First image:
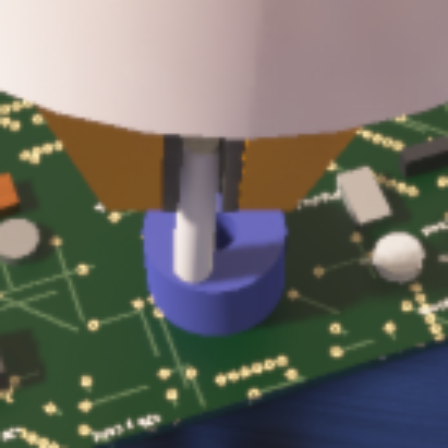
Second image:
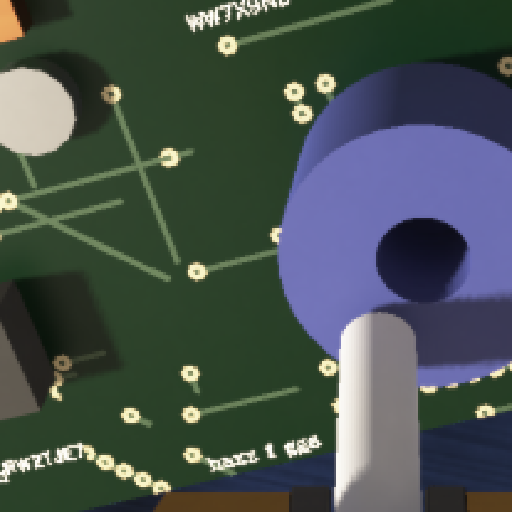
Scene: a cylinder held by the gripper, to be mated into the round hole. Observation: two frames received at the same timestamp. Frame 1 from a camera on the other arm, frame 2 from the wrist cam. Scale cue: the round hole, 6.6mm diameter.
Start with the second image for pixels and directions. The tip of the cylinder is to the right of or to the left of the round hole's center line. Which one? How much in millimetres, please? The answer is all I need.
Left, 2.5 mm
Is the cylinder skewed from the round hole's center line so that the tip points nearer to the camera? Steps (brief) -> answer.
If it were straight, the cylinder would be seen about 29° from end-on
It's seen about 34° from end-on
Its tail end leans 34 - 29 = 5° further from the camera, so its tip points nearer to the camera
So: Yes
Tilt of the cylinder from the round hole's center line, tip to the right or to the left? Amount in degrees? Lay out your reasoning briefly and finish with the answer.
Tip at x=378, y=340
10 mm back along its center line: x=378, y=427
If it were straight, that would be at x=368, y=416
The difference has a component of 10.5 px to the right
At about 15.49 px/mm, that's 10.5 / 15.49 = 0.7 mm
Its tail end leans asin(0.7 / 10) = 4° that way, so its tip points to the left
So: Left, 4 deg
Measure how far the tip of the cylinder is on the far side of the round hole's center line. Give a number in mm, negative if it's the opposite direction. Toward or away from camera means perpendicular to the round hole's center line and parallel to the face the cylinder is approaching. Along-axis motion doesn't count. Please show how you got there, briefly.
The second image: tip at x=378, y=340, round hole at x=423, y=260
The first image: tip at x=193, y=267, round hole at x=213, y=230
Let g be the gap along the axis, d the offset away from the second image's camera, and s the offset to the right in the second image
s ≈ -2.5 mm
In the second image it looks 5.8 mm out along the axis: 0.45 g + 0.89 d + 0.02 s = 5.8
In the first image it looks -5.0 mm out along the axis: 0.54 g - 0.84 d - 0.08 s = -5.0
Solving: g = 0.3 mm, d = 6.4 mm
So: 6.4
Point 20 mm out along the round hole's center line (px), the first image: x=210, y=148
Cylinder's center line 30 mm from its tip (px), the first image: x=200, y=157
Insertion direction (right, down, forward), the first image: [0.08, 0.56, 0.83]
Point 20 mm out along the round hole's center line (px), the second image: x=410, y=415
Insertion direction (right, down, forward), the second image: [0.06, -0.38, 0.92]
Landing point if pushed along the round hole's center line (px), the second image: x=378, y=337
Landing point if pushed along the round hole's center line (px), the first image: x=193, y=268
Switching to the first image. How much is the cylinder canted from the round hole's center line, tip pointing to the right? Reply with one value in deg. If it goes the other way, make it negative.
-3
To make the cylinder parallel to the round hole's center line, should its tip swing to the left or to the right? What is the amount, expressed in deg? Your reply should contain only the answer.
Right, 3 deg
